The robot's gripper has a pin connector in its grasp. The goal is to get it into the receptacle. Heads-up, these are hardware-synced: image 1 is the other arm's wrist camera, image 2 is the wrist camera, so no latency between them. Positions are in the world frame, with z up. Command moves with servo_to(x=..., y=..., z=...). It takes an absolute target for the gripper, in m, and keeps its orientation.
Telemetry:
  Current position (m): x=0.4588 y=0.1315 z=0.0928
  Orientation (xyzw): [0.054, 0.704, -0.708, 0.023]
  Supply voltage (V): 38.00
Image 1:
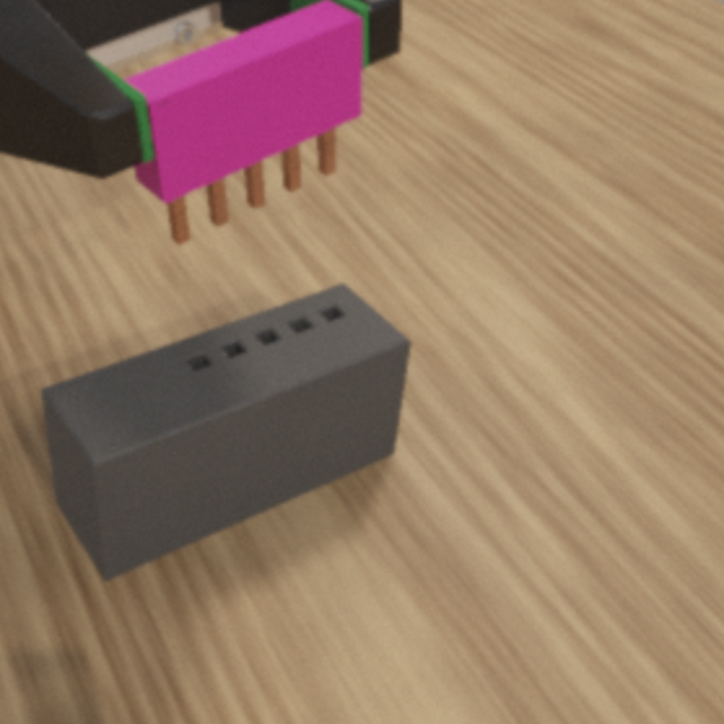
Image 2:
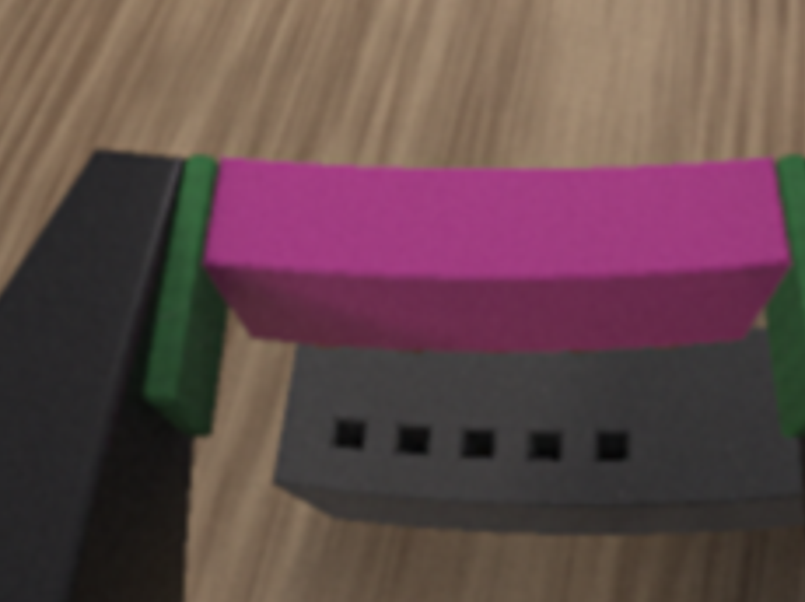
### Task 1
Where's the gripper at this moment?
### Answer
x=0.4588 y=0.1315 z=0.0928
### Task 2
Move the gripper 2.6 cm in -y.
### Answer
servo_to(x=0.4588, y=0.1055, z=0.0928)
